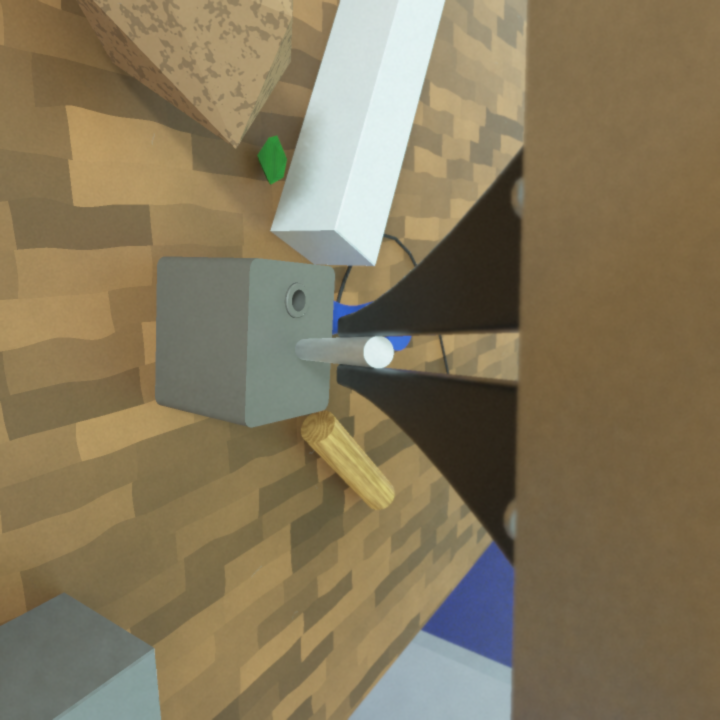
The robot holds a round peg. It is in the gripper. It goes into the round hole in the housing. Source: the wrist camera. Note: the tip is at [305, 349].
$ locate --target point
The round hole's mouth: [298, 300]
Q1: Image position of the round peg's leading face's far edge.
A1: [315, 349]
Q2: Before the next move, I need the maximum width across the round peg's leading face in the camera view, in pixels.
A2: 21 px
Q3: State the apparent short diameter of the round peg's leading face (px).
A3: 21 px
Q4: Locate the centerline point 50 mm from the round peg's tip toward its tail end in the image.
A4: [351, 351]
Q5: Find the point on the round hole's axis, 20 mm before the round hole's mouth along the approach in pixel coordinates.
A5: [346, 303]
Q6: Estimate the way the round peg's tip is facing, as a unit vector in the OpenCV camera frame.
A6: [-0.33, -0.02, 0.94]
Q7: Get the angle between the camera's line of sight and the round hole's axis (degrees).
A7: 51 degrees
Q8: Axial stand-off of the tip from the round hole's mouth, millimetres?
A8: 4.6 mm
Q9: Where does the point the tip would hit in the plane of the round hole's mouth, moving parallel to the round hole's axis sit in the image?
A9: [295, 348]
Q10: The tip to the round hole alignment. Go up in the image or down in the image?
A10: up
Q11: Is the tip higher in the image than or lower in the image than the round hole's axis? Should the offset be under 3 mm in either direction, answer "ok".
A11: lower
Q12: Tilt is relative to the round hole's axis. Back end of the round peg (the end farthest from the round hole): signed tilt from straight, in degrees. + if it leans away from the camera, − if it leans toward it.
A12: -38°
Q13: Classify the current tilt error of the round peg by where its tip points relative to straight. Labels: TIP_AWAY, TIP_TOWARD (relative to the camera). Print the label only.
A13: TIP_AWAY
